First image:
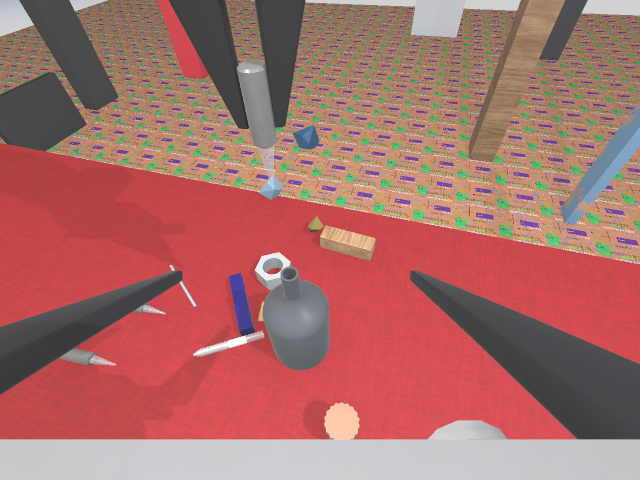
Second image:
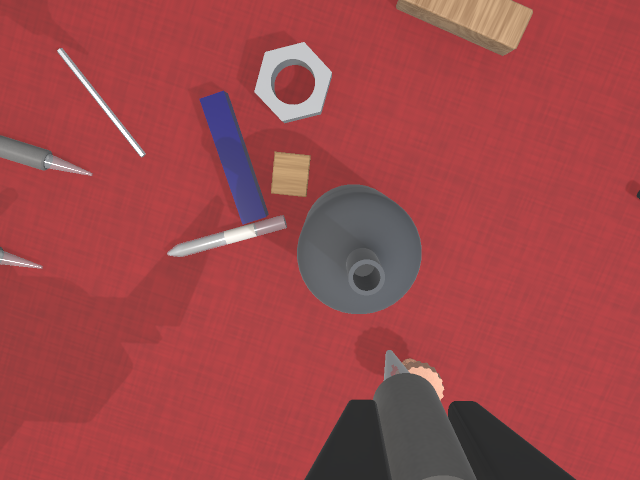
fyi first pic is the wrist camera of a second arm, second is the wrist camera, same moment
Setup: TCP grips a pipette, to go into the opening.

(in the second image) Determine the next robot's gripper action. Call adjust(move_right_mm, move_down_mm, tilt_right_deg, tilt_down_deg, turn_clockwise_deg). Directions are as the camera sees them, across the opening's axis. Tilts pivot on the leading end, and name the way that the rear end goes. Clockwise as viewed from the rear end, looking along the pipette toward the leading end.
adjust(0.3, 0.3, 0, 0, 0)

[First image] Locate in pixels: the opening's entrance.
(289, 273)

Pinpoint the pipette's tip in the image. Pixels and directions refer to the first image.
(272, 184)

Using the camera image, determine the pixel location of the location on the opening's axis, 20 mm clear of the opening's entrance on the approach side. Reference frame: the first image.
(286, 257)

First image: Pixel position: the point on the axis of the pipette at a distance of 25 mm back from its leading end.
(265, 146)

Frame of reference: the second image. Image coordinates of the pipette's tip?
(389, 353)

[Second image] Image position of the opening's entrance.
(366, 277)

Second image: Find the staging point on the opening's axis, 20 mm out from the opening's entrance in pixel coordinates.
(370, 289)

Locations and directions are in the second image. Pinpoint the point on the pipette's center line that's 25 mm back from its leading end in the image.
(403, 397)

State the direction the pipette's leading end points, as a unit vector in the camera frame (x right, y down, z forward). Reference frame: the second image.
[0.02, -0.14, 0.99]

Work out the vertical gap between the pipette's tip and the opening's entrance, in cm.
8.68 cm

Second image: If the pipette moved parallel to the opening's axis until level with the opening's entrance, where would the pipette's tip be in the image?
(365, 276)

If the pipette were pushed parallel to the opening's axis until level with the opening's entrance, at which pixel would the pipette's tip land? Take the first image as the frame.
(289, 273)

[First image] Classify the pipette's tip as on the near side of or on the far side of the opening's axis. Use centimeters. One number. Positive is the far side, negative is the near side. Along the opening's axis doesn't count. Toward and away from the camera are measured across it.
0.04
